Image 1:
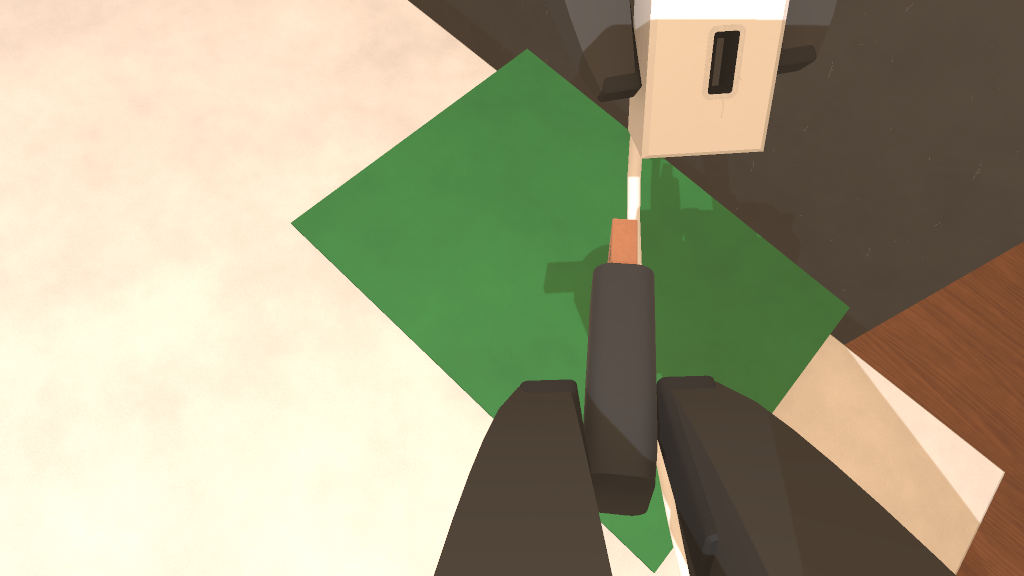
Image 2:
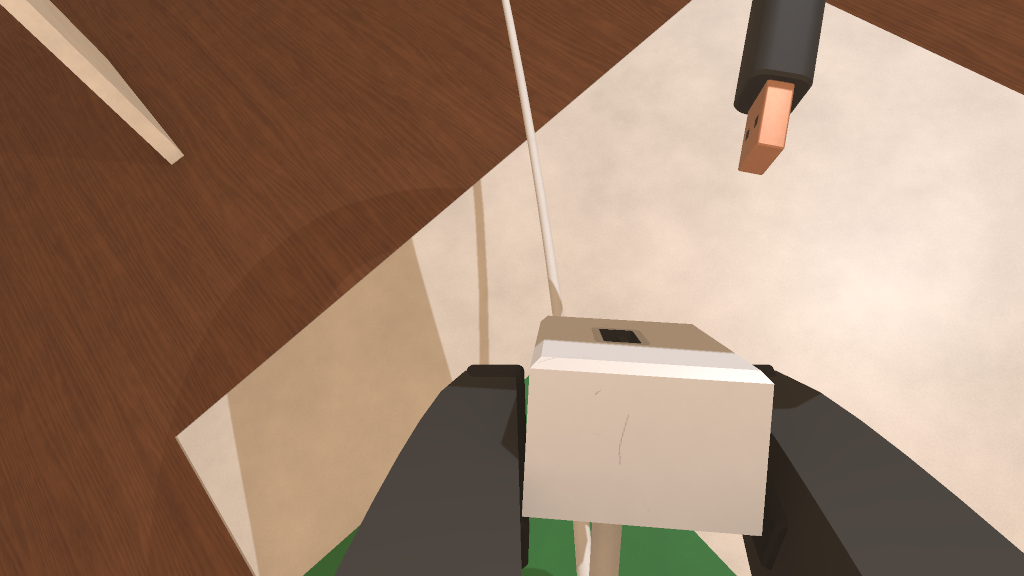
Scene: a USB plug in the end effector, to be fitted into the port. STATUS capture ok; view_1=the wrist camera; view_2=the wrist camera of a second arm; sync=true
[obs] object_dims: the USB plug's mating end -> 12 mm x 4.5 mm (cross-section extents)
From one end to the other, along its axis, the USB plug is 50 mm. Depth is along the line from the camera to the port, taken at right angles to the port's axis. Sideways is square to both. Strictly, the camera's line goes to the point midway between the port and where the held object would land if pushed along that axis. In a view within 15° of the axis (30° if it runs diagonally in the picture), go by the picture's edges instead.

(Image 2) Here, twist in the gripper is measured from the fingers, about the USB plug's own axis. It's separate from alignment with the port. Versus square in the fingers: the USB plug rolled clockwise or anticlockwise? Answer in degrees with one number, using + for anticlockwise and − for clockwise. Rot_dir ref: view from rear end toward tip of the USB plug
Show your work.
Across its tip, its midline runs from (746, 158) to (773, 163)
Square in the fingers, that would run from (746, 158) to (773, 162)
So it's rolled about 2° anticlockwise
So: 2
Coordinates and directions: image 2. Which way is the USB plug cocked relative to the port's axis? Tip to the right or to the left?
Left
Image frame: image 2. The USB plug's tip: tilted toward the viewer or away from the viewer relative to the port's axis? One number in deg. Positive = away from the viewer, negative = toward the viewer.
-18
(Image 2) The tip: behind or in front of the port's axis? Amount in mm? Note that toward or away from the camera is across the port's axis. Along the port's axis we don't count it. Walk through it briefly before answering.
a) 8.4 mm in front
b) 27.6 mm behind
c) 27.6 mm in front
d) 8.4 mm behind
Image 2: tip at (759, 160), port at (618, 335)
Image 1: tip at (622, 240), port at (723, 63)
Let g be the gap along the axis, d the offset away from image 2's camera, and s the offset to the right in image 2
s ≈ 19.4 mm
In image 2 it looks 31.8 mm out along the axis: 0.99 g + 0.14 d - 0.01 s = 31.8
In image 1 it looks 33.7 mm across the axis (down is positive): 0.85 d + 0.53 s = 33.7
Solving: g = 28.4 mm, d = 27.6 mm
So: b
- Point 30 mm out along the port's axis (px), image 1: (775, 115)
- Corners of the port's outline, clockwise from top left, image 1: (714, 31), (740, 30), (731, 93), (707, 94)
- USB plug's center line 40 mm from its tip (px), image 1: (618, 433)
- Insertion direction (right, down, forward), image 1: [-0.02, -0.56, 0.83]
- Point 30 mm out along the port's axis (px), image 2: (632, 124)
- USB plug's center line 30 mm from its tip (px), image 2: (785, 8)
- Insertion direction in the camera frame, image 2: [-0.05, 1.00, 0.08]
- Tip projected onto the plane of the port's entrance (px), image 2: (747, 324)
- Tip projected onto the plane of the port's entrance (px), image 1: (600, 176)
